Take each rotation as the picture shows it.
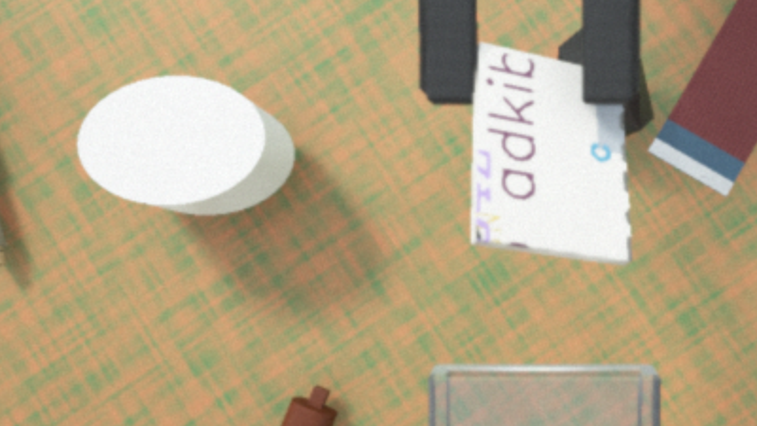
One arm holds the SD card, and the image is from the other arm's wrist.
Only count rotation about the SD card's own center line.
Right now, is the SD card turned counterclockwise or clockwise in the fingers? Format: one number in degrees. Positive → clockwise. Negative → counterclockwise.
+22.4
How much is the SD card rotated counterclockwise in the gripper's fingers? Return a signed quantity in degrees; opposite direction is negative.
-22.4
